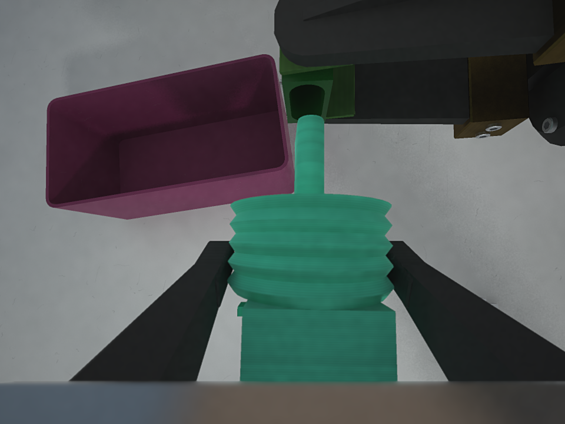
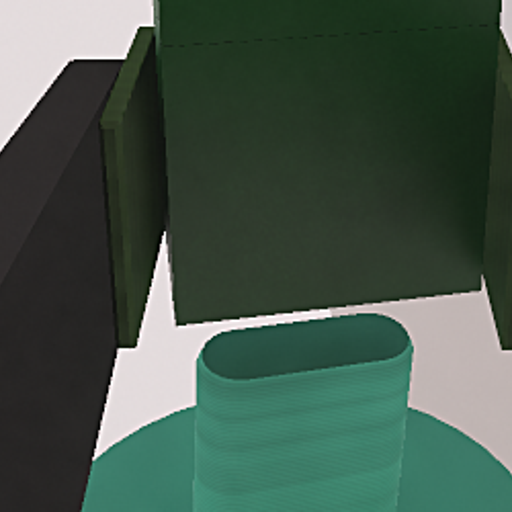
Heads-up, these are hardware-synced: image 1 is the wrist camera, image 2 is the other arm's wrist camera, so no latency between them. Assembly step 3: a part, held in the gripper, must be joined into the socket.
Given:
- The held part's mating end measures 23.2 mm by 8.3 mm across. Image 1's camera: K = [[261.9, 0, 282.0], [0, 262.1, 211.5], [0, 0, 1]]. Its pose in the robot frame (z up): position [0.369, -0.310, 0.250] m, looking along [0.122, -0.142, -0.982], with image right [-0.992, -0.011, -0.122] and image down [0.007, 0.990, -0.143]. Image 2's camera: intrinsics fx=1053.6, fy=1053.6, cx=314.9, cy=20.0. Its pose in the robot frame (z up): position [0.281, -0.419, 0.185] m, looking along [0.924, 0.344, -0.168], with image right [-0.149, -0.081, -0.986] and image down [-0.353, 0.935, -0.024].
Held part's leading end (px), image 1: (308, 130)
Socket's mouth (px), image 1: (306, 105)
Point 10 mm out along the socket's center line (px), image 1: (306, 133)
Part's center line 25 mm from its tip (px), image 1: (307, 204)
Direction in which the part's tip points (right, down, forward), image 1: [0.02, -0.99, 0.11]
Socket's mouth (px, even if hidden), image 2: (317, 264)
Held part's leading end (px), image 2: (307, 344)
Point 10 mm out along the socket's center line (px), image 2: (317, 345)
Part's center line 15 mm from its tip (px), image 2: (300, 457)
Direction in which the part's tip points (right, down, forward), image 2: [0.05, -0.93, -0.36]
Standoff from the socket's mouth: 9.3 mm
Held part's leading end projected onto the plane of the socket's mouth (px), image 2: (307, 268)
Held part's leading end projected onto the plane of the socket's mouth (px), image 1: (308, 103)
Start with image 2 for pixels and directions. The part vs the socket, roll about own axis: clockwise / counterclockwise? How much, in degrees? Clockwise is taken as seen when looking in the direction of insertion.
5° clockwise
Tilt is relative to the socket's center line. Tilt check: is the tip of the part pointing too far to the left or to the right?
right
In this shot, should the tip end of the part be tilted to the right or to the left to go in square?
It should be tilted to the left.
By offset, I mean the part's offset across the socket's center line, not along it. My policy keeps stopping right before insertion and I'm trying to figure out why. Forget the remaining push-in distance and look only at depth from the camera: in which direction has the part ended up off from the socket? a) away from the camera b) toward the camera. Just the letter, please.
b
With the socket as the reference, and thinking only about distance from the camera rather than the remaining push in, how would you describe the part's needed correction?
Further from the camera
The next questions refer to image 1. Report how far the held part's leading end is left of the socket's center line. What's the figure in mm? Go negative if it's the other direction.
-0.5
